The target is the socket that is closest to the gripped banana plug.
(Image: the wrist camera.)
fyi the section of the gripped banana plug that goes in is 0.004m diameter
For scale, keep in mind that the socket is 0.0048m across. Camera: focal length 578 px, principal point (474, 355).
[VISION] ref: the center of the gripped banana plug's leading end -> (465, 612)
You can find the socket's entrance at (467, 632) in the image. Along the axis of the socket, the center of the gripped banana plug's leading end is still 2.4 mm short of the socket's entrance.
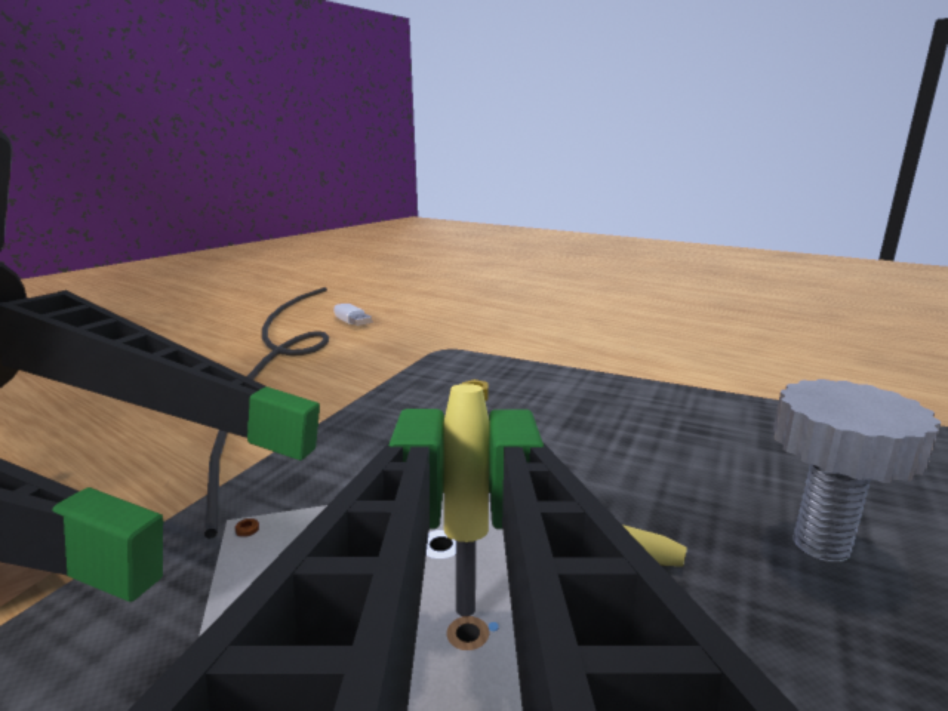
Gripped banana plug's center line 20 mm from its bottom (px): (466, 520)
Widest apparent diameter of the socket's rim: 24 px
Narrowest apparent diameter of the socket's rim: 20 px
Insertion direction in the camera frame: [0.01, 0.94, 0.35]
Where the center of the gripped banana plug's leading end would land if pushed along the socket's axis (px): (465, 621)
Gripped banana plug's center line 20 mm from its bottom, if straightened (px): (463, 529)
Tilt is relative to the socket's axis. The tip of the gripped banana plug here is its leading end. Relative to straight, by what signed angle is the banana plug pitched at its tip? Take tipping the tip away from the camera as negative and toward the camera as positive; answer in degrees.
+8°
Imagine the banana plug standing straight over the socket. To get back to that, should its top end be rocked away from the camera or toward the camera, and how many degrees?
Toward the camera, 8 degrees.
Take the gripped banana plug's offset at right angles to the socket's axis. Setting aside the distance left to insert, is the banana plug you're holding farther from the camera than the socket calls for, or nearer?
Farther
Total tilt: 8 degrees
